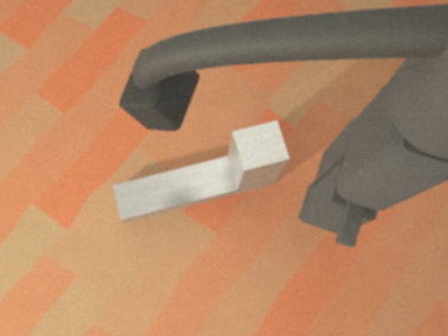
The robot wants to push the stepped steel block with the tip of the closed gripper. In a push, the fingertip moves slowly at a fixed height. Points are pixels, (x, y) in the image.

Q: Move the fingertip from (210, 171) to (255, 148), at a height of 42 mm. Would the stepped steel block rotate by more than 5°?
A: No.
